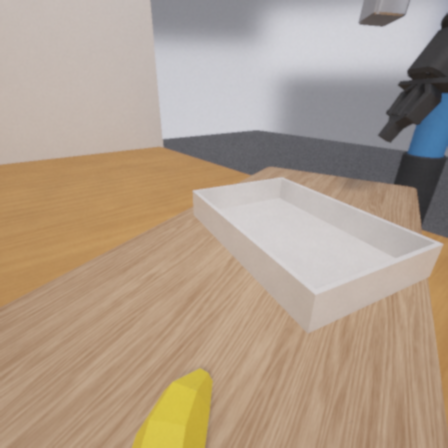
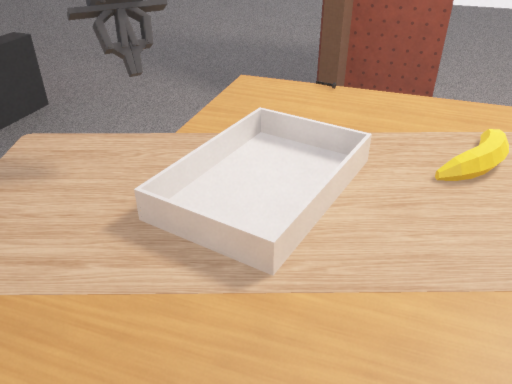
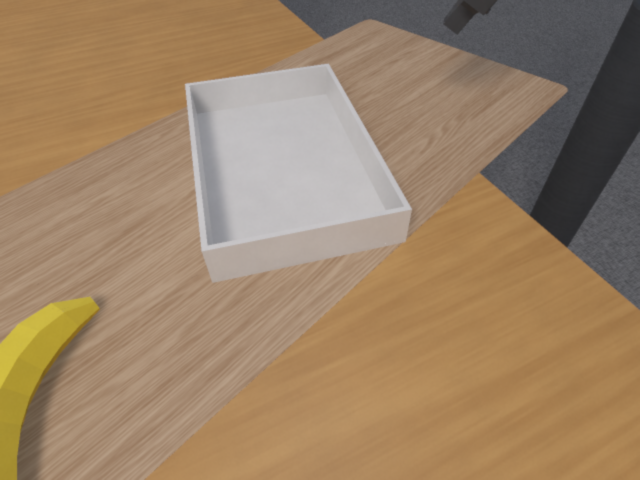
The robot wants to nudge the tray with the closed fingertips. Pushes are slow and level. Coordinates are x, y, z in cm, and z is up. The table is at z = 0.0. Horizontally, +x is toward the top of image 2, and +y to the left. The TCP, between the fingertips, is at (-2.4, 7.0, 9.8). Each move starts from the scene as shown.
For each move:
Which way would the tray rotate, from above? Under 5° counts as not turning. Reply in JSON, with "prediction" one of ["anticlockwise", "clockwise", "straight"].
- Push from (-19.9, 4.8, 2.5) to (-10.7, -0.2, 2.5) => {"prediction": "clockwise"}
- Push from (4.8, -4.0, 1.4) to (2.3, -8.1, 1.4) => {"prediction": "clockwise"}
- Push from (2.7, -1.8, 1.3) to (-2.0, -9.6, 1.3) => {"prediction": "clockwise"}
